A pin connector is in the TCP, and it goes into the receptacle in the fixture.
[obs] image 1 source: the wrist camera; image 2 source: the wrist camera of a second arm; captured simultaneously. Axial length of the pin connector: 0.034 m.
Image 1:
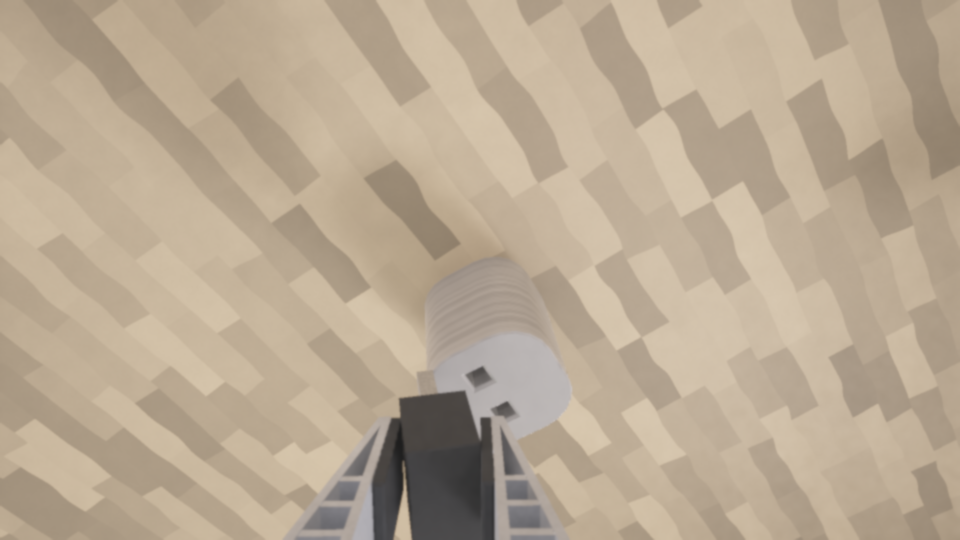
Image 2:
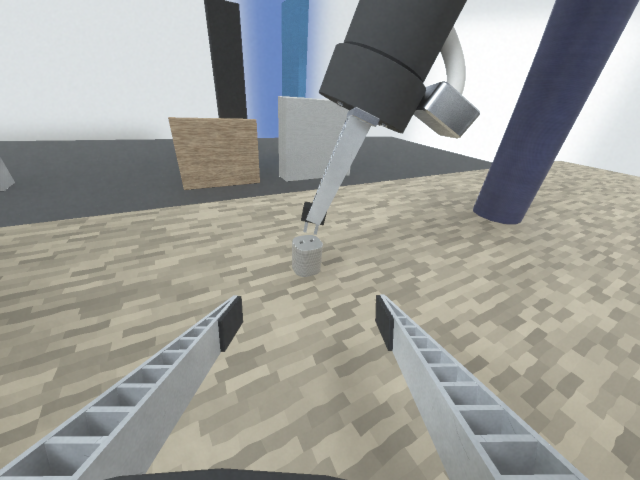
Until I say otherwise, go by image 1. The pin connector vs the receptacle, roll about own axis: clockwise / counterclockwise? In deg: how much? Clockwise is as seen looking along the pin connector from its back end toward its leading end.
28.5 degrees clockwise
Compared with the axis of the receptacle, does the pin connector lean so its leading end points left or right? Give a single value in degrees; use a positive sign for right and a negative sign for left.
-5.5
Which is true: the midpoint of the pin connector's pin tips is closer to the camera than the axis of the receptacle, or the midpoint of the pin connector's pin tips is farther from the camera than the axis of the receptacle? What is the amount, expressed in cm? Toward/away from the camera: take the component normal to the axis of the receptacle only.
0.27 cm closer
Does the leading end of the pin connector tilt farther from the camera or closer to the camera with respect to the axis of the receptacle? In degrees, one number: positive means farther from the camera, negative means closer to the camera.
7.2
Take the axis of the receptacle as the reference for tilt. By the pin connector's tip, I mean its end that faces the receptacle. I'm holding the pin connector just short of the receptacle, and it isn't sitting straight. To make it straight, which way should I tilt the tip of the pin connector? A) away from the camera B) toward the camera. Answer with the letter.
B
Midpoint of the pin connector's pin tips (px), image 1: [426, 401]
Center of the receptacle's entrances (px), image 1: [491, 396]
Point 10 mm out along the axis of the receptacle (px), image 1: [496, 426]
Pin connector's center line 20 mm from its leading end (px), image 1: [437, 456]
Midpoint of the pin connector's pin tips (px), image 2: [310, 232]
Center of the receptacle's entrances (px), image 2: [306, 241]
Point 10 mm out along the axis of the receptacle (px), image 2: [307, 233]
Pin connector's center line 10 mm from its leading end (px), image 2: [311, 225]
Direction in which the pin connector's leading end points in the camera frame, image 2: [-0.19, 0.79, 0.59]
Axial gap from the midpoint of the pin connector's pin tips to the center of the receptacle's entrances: 0.25 cm
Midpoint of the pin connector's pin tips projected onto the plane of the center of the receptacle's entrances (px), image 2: [309, 234]
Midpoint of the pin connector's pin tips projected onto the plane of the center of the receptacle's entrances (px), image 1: [426, 394]
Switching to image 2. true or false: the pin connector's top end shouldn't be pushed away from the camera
false
